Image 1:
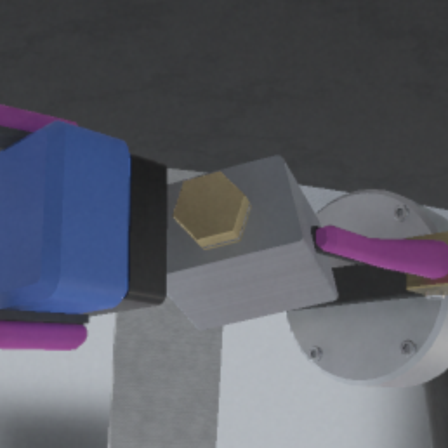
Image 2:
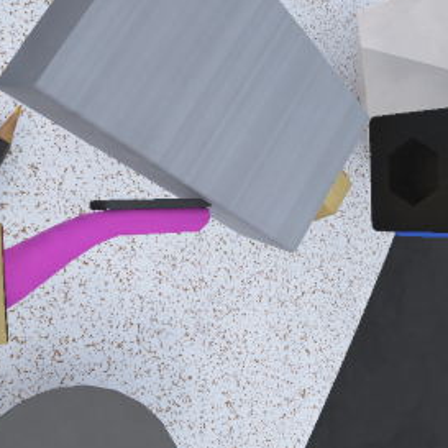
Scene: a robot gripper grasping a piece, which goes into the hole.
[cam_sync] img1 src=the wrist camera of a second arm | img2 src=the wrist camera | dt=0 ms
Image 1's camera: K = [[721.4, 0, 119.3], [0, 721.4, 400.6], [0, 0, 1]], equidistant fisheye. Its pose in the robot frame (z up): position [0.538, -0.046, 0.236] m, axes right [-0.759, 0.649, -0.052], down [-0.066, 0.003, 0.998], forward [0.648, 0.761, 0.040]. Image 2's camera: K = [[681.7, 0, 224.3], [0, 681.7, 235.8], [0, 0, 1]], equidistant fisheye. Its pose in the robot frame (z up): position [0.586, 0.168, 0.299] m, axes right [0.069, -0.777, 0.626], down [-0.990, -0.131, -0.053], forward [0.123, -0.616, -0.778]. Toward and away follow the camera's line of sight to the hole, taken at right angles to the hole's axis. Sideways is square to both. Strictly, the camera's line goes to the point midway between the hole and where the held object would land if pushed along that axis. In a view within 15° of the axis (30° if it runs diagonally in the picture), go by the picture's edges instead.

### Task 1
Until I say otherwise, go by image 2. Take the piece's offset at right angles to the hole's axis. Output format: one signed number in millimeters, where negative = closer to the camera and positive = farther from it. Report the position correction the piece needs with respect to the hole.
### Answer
-10
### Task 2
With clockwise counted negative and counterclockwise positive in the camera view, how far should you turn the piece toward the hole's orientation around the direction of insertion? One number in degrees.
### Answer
+12°
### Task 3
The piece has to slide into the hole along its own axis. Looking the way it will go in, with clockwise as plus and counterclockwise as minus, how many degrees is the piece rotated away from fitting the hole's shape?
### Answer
+12°
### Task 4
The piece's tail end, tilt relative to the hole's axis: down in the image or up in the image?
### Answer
up
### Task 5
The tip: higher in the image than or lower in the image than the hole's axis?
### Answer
lower
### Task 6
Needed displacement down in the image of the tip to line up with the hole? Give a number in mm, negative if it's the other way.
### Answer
-5
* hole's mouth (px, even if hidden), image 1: [117, 244]
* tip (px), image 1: [208, 205]
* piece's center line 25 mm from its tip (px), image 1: [231, 237]
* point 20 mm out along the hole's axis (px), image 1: [197, 262]
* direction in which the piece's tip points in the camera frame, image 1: [-0.33, -0.03, -0.94]
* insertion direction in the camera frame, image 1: [-0.77, -0.03, -0.63]
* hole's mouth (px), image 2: [412, 171]
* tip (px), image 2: [323, 194]
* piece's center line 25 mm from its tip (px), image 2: [246, 125]
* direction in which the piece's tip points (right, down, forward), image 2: [0.66, 0.48, 0.57]
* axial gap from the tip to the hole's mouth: 18 mm
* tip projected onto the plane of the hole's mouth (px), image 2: [376, 194]
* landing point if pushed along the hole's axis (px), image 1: [135, 183]
